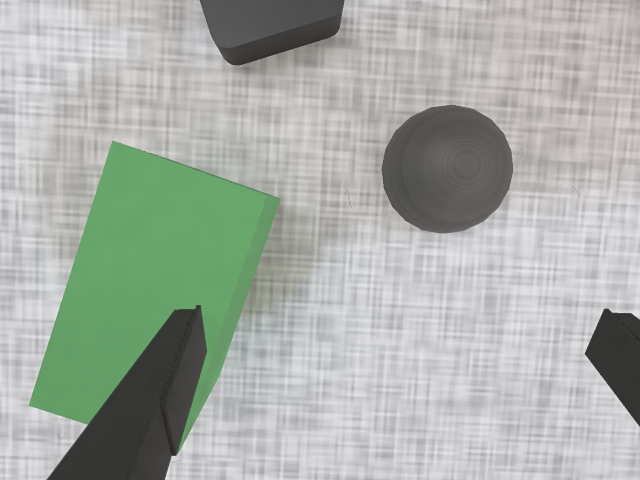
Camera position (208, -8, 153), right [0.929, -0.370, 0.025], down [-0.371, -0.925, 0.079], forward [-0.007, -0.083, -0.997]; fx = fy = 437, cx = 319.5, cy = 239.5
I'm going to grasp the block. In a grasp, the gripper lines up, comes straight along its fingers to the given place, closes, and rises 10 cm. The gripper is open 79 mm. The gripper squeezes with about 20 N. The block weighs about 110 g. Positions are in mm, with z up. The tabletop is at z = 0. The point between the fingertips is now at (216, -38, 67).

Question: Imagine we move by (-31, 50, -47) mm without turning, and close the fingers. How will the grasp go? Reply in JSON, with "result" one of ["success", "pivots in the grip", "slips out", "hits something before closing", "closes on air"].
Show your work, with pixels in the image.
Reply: Open fingertips: (78, 169) and (344, 173)
Their height above the table: 21 mm
Way in: clear.
The fingers overlap it by 35 mm from their tips.
Width at the pads: 43 mm
Once gripped, the pads press on it about 10° from head-on.
Weight: about 110 g
Center of mass: (177, 283)
The pads can hold that.
Answer: {"result": "success"}

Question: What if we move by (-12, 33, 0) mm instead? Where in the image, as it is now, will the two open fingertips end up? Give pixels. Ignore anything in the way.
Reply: (78, 199) and (482, 205)

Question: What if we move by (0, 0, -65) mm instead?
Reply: (249, 275) and (473, 278)

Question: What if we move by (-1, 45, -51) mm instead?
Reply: (184, 151) and (438, 155)

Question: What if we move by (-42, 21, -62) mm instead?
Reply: (108, 267) and (342, 269)

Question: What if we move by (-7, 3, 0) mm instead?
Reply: (166, 328) and (557, 331)

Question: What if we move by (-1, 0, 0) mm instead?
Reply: (199, 330) and (588, 333)
